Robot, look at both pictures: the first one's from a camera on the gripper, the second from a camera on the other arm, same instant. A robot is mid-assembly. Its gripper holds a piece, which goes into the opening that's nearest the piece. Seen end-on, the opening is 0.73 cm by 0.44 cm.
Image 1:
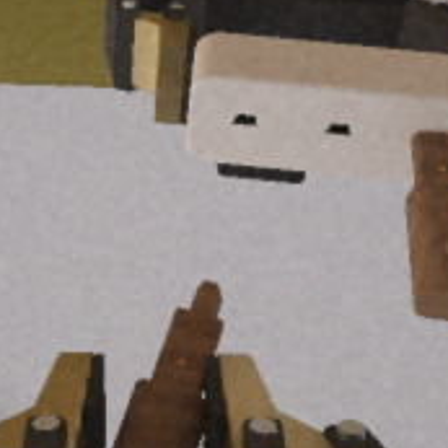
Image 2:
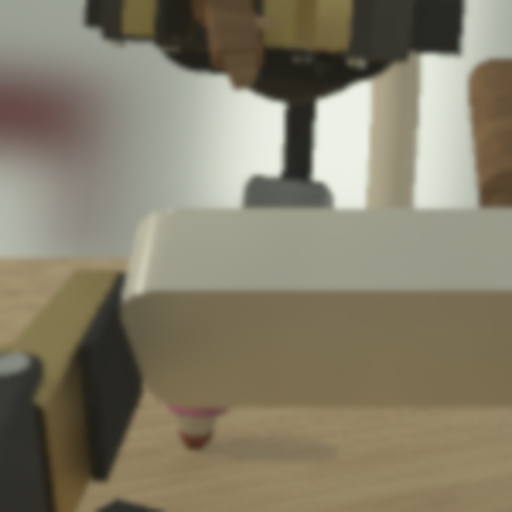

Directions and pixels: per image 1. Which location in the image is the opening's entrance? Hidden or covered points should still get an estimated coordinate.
(245, 119)

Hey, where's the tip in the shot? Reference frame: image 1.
(211, 283)

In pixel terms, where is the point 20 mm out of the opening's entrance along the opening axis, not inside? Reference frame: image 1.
(241, 179)

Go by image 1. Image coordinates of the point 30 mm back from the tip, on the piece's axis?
(170, 404)

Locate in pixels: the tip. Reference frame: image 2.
(243, 87)

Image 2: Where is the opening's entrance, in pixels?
(244, 281)

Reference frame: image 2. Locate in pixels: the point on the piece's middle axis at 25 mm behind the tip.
(230, 13)

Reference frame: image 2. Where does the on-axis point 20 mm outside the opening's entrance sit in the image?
(254, 193)

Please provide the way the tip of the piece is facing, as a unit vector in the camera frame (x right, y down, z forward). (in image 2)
[0.22, 0.71, -0.67]

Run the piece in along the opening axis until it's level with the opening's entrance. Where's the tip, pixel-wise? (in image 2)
(213, 292)

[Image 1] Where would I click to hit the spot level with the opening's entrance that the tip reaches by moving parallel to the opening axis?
(225, 109)

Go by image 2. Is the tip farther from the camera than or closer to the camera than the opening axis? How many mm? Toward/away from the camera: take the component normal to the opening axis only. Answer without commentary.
Farther, 4.5 mm

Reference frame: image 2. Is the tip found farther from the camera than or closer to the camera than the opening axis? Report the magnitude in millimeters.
Farther, 4.5 mm

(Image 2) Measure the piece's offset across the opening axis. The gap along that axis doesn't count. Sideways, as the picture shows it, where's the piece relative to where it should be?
Too far left

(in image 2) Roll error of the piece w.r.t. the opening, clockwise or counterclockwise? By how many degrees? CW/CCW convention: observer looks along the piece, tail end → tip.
Unclear from this view: probably between 1° counterclockwise and 38° counterclockwise. A closer look or another angle would help.

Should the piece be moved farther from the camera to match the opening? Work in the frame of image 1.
Yes

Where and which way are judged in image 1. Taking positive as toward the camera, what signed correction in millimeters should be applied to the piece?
-3.8 mm
